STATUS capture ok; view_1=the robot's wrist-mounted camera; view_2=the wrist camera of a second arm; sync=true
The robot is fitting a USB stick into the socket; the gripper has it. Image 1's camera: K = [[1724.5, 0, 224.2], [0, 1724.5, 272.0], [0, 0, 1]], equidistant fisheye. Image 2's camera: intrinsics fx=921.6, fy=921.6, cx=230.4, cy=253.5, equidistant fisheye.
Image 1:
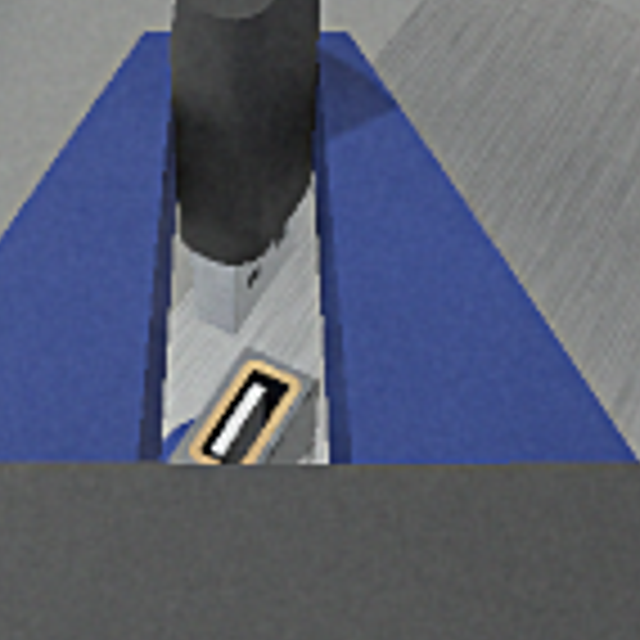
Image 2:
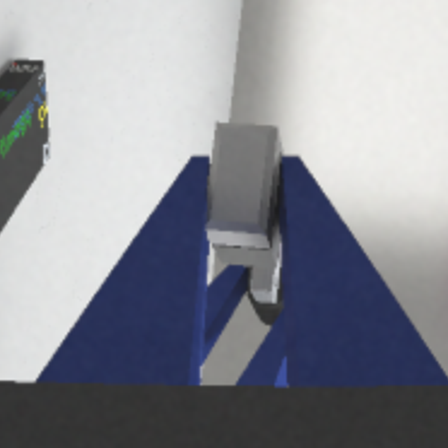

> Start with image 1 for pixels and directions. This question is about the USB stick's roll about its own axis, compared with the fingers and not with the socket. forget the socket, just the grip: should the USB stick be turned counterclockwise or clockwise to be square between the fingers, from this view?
counterclockwise

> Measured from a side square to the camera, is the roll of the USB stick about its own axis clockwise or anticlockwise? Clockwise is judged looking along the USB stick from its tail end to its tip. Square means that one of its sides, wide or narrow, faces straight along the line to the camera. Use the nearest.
Clockwise

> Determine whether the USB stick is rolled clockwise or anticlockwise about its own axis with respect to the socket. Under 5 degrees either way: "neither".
neither

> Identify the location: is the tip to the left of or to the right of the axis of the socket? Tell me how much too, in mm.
0 mm

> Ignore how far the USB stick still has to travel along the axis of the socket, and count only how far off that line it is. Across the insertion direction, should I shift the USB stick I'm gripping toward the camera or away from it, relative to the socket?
I should shift it away from the camera.

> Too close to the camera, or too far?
Too close.
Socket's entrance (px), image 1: [245, 418]
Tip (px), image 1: [245, 282]
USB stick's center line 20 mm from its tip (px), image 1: [245, 148]
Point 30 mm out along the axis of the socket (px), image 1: [246, 257]
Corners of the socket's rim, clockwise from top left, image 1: [253, 367], [291, 385], [236, 471], [197, 451]
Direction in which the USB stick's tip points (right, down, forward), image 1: [0.01, 0.58, 0.82]
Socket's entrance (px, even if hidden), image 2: [254, 218]
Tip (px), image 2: [264, 262]
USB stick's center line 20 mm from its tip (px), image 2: [271, 282]
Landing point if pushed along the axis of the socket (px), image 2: [250, 225]
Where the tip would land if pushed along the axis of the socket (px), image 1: [244, 430]
